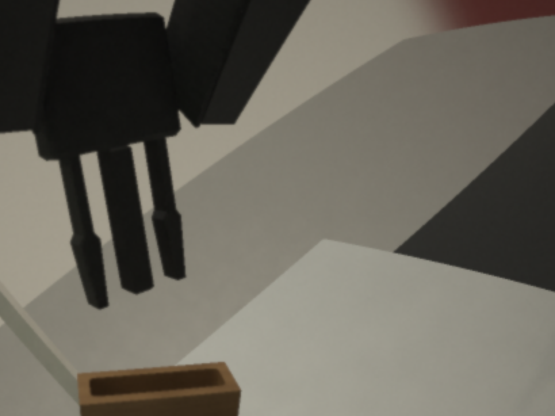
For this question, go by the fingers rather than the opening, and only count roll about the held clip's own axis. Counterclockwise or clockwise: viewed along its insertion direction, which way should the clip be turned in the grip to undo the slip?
It should be turned clockwise in the grip.
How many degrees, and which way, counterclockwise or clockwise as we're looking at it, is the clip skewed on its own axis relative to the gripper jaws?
4 degrees counterclockwise
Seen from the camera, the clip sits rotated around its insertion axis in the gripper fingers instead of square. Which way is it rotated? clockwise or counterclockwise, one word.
counterclockwise
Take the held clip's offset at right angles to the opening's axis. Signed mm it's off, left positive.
3.1 mm
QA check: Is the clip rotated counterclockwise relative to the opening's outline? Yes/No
Yes
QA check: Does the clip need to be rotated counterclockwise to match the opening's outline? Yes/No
No
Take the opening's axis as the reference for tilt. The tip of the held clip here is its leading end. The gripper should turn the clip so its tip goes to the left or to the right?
So the tip goes to the left.
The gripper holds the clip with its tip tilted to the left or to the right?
The tip is tilted to the right.
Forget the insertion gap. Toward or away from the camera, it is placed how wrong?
Too far away from the camera
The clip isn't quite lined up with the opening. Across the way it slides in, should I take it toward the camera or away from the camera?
toward
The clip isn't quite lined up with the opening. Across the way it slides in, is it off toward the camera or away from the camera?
away
